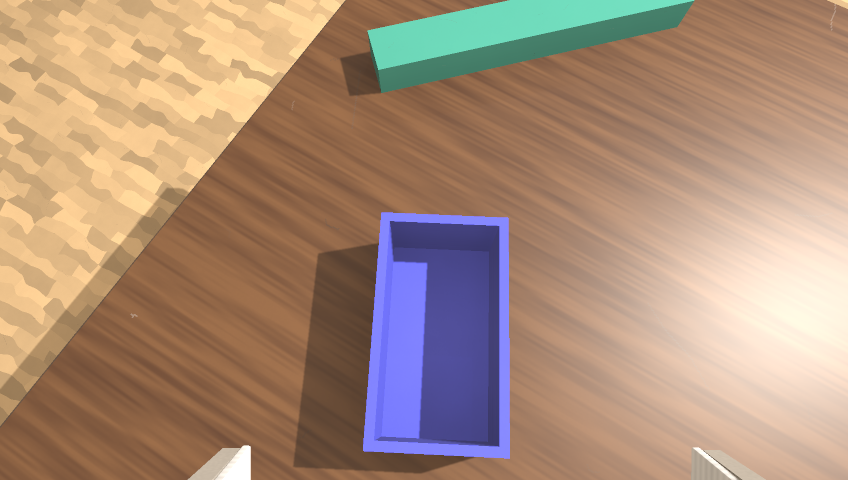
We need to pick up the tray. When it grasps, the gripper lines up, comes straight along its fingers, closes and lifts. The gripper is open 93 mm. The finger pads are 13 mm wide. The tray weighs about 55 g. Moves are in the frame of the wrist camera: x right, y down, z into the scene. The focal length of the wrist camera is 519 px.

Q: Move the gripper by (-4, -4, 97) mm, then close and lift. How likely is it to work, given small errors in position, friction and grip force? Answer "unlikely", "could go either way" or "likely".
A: unlikely

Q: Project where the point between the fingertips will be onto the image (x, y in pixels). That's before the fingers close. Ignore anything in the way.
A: (439, 354)

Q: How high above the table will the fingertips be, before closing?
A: 45 mm
